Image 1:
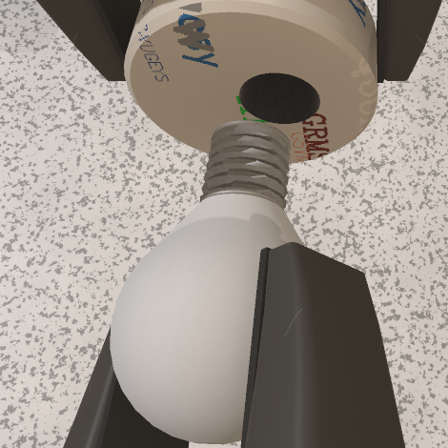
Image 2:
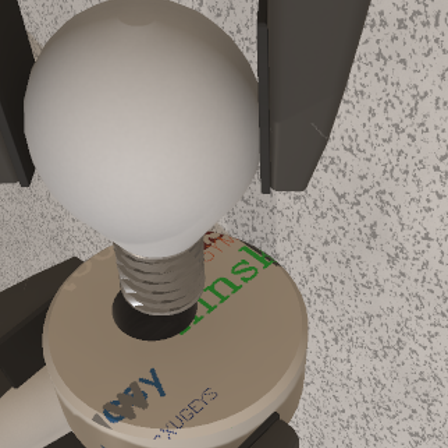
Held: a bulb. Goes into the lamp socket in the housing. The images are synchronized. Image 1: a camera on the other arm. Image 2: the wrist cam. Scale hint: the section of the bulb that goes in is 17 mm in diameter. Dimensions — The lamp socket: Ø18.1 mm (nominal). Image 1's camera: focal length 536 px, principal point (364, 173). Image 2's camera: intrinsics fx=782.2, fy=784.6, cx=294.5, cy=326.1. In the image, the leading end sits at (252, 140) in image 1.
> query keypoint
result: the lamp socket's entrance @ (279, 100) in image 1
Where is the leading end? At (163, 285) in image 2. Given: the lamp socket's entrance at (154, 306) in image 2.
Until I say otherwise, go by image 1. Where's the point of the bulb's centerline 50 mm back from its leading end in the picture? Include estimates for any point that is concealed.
(218, 393)
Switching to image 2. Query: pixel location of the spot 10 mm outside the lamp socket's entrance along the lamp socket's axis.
(150, 275)
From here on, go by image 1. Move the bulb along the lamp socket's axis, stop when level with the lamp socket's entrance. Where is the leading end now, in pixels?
(257, 98)
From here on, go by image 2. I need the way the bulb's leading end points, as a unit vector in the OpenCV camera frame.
[-0.07, 0.62, 0.78]
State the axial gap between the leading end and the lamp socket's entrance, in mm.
12 mm
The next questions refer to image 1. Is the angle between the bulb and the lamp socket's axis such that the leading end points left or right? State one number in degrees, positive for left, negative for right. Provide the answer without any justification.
0
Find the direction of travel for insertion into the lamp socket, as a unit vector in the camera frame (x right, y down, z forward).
[0.00, -0.86, 0.52]
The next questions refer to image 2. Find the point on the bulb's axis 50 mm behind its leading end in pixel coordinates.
(141, 62)
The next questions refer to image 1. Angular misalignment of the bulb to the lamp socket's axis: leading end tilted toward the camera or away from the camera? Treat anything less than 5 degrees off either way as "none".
none
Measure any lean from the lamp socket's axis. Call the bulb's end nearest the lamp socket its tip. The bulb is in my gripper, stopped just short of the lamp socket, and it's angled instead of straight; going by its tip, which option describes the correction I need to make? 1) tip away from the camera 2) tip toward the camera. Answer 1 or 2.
1
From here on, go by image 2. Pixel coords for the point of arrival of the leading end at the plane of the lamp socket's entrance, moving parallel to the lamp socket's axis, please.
(168, 321)
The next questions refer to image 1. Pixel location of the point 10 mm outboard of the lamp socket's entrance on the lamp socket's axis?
(276, 136)
